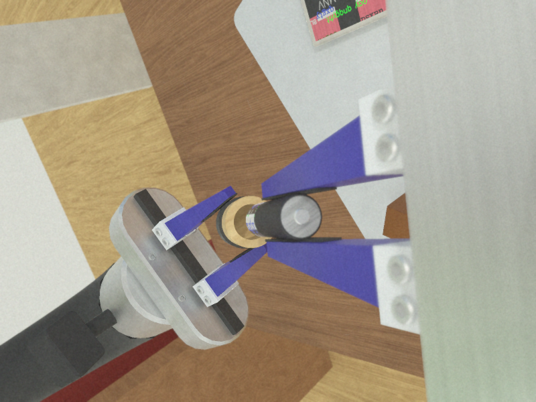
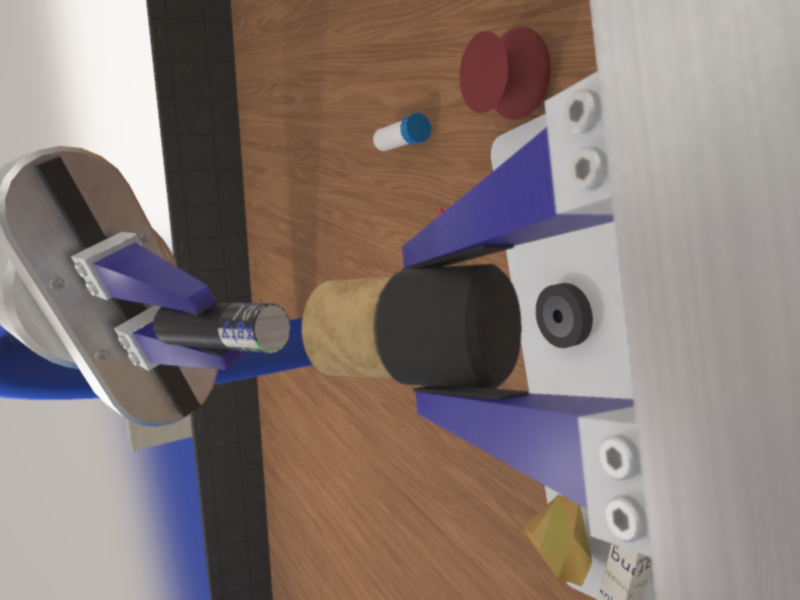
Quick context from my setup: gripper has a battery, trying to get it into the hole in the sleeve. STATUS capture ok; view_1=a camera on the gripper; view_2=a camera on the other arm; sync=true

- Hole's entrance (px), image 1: (251, 221)
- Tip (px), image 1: (262, 219)
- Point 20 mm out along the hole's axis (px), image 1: (258, 221)
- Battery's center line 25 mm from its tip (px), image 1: (278, 218)
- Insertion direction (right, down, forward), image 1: [-0.19, 0.06, 0.98]
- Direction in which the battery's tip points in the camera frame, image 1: [-0.25, 0.06, 0.96]
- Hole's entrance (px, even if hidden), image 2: (333, 327)
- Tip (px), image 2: (272, 327)
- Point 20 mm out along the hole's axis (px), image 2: (278, 328)
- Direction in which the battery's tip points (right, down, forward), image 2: [0.80, 0.00, -0.60]
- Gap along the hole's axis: 23.3 mm
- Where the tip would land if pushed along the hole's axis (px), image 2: (335, 327)
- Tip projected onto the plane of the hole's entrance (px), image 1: (253, 220)

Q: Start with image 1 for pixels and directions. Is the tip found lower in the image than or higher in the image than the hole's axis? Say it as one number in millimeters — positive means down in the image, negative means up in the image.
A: -0.6

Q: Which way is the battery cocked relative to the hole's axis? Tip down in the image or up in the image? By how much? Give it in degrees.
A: Down, 0.3 degrees

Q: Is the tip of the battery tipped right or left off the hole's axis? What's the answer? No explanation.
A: Left

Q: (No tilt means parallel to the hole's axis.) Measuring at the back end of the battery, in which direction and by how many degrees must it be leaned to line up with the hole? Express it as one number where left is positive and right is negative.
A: +4.0°

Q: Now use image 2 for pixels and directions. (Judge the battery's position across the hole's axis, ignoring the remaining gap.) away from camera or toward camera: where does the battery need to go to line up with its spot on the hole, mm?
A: toward camera, 1.2 mm
